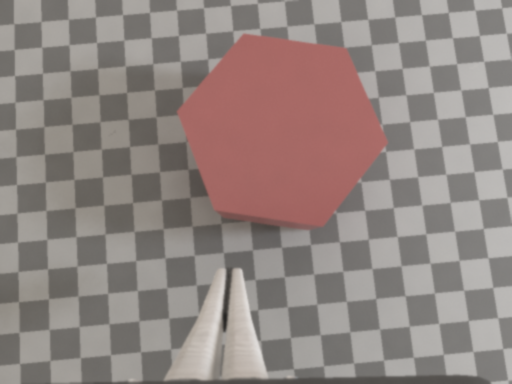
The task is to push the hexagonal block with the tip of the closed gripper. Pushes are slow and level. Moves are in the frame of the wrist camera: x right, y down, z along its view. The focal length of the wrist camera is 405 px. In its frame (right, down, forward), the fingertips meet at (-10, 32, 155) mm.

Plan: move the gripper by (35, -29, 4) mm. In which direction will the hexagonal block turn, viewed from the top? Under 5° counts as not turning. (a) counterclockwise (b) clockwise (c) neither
a
